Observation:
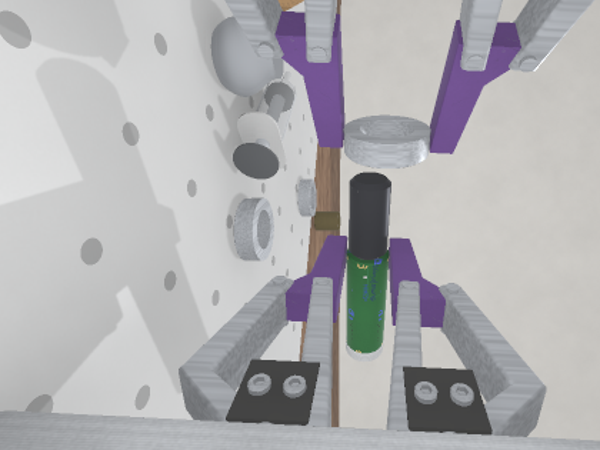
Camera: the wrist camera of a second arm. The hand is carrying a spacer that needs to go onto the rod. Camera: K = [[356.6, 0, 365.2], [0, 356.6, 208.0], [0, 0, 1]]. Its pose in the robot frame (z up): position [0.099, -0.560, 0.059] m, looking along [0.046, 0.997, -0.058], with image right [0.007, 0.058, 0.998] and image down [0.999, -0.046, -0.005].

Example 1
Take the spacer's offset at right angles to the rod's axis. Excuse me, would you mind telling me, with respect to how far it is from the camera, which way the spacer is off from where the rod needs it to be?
Too far from the camera

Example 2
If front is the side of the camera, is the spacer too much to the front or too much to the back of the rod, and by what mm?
Too much to the back, 4.5 mm.

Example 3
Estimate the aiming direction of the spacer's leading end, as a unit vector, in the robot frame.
[0.88, 0.48, -0.03]

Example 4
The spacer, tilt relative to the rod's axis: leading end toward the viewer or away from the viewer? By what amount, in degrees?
4° away

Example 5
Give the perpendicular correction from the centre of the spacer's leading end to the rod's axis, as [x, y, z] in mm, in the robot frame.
[1.6, -4.3, -5.9]

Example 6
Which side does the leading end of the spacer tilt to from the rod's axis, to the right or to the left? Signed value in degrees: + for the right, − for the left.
1

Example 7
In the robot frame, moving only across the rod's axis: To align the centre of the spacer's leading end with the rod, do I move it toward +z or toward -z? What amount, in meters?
0.0059 m -z

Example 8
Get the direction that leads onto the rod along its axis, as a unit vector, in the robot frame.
[0.91, 0.41, -0.06]

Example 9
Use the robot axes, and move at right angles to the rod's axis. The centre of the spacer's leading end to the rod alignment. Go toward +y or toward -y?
-y

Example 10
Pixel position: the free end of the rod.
(370, 178)

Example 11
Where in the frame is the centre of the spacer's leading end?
(386, 151)

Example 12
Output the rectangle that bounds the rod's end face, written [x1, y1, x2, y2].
[354, 171, 387, 184]

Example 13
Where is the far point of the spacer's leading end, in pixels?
(386, 136)

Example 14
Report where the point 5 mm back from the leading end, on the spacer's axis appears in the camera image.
(386, 139)

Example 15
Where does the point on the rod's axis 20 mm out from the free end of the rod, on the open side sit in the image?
(372, 129)

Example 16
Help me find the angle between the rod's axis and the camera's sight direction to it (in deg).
68

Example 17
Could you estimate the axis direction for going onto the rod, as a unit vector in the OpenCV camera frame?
[-0.03, 0.89, 0.46]

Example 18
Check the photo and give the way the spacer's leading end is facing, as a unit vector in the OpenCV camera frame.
[0.00, 0.85, 0.52]

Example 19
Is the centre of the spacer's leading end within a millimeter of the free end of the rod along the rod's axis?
no

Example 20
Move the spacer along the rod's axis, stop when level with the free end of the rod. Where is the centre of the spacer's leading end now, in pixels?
(384, 174)

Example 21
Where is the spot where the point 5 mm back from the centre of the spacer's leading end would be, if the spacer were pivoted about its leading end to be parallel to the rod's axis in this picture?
(386, 139)

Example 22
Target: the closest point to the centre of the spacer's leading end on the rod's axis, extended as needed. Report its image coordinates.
(371, 154)
